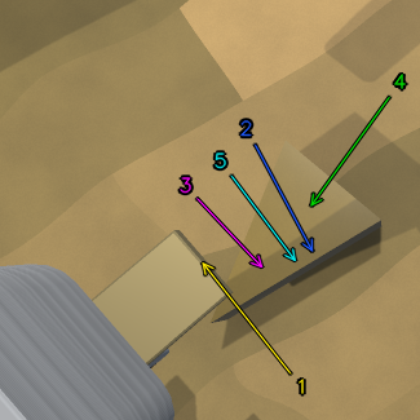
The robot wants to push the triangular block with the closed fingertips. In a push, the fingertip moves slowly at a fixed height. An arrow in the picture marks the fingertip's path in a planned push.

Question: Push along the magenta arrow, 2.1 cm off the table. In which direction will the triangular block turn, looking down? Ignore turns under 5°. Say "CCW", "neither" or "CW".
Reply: CCW
